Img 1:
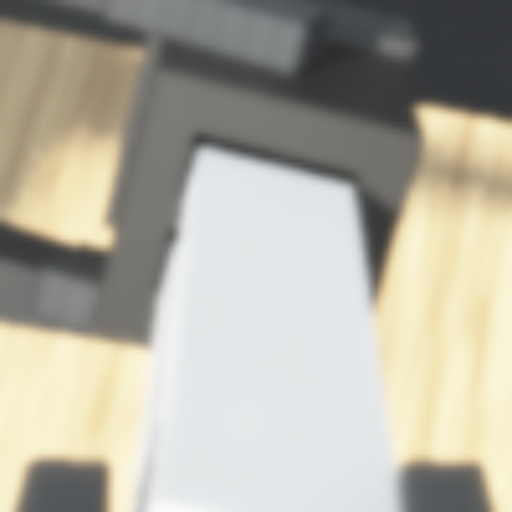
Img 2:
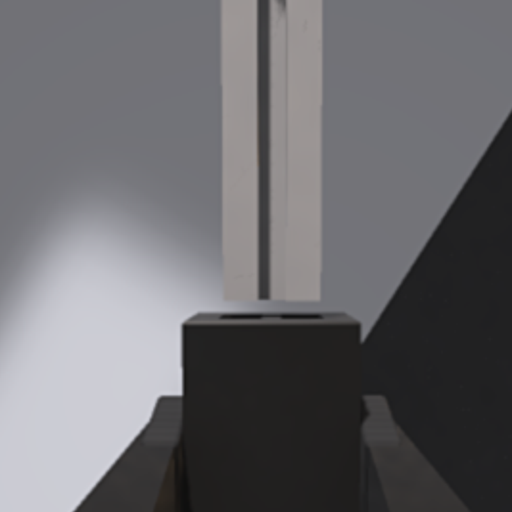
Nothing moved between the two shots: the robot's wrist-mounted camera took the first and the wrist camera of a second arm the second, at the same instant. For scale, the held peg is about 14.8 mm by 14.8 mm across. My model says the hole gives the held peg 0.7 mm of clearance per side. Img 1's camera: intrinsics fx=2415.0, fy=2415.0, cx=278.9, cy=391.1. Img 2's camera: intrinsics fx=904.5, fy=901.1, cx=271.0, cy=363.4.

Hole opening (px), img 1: (256, 233)
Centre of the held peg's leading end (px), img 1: (255, 241)
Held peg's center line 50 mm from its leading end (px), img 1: (254, 406)
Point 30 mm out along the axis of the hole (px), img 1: (255, 321)
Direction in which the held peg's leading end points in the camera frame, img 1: [-0.01, -0.31, 0.95]
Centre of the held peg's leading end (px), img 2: (271, 299)
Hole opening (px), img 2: (271, 316)
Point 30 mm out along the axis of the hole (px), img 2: (271, 126)
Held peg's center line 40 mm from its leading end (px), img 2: (271, 42)
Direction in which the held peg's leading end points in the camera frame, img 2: [0.00, 0.99, 0.11]
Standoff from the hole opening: 2.7 mm
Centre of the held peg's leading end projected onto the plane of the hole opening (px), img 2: (271, 316)
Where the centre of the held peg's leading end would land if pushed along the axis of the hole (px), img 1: (255, 234)
